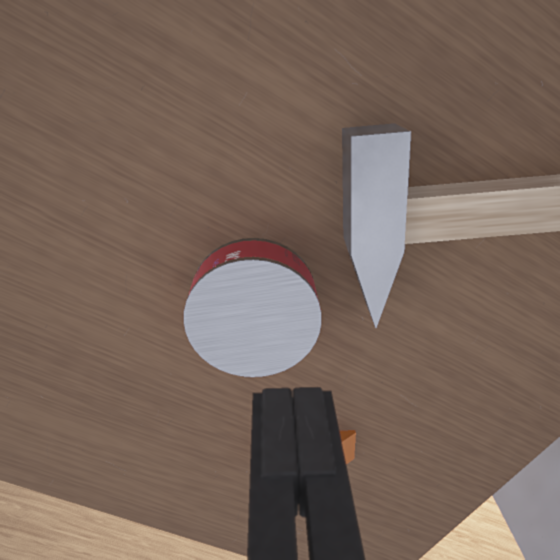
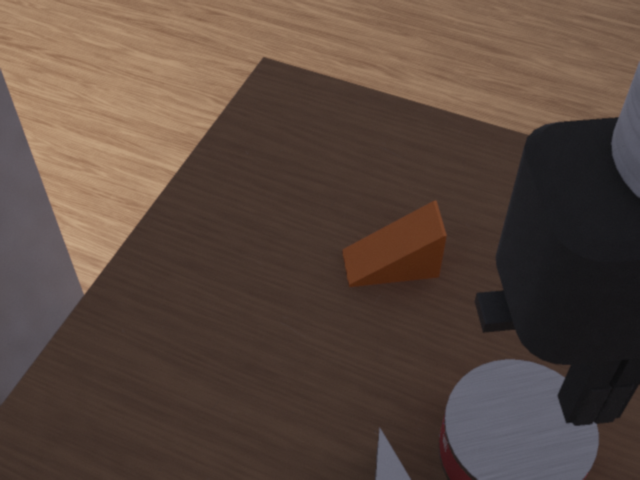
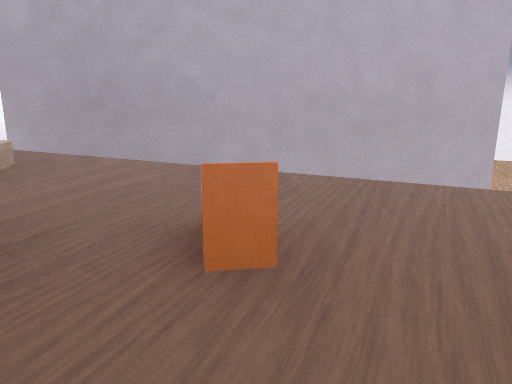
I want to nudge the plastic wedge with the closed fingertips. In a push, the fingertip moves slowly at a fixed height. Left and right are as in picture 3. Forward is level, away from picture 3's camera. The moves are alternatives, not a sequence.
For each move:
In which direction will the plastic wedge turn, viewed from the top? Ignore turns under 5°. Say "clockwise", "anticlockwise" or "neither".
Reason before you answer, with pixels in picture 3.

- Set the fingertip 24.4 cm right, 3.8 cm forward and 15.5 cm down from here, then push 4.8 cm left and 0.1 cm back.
Center of mass: [235, 218]
Path: [330, 216] to [219, 217]
Looking along the push, its line passes 1.3 cm left of the center of mass.
Pushing on the left turns it clockwise.
Answer: clockwise

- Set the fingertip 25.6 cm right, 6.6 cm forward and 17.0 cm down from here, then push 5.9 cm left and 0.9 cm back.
Center of mass: [235, 218]
Path: [342, 228] to [225, 234]
Looking along the push, its line passes 0.7 cm right of the center of mass.
Pushing on the right turns it counterclockwise.
Answer: anticlockwise
